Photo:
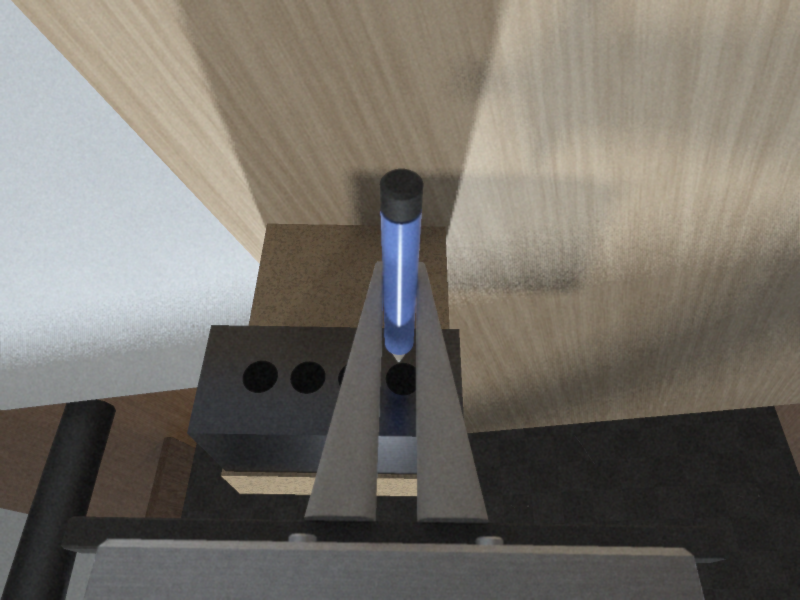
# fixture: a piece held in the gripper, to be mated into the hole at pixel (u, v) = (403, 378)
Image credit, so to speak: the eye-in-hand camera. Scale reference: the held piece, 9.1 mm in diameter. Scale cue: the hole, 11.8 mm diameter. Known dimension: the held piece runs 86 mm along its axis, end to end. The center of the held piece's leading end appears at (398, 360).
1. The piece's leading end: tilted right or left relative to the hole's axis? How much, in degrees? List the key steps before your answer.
Leading end at (398, 360)
50 mm back along its center line: (400, 278)
If it were straight, that would be at (400, 278)
The difference has a component of 0.4 px left
At about 3.83 px/mm, that's 0.4 / 3.83 = 0.1 mm
Its rear end leans asin(0.1 / 50) = 0° that way
Answer: 0°

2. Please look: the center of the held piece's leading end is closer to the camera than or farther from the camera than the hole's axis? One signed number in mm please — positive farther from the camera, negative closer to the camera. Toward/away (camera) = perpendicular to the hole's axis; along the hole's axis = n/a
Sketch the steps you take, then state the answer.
Leading end at (398, 360), hole at (403, 378)
Gap along the axis ≈ 1.3 mm
Pushed straight in, it lands at (398, 362)
Its miss has a component of 16.4 px farther from the camera
Scale that way ≈ 2.72 px/mm
Offset = 16.4 / 2.72 = 6.0 mm
Answer: 6.0
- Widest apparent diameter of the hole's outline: 35 px
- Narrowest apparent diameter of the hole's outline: 32 px
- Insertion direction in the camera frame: [-0.01, 0.53, 0.85]
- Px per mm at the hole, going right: 3.0
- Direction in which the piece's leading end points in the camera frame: [-0.01, 0.53, 0.85]
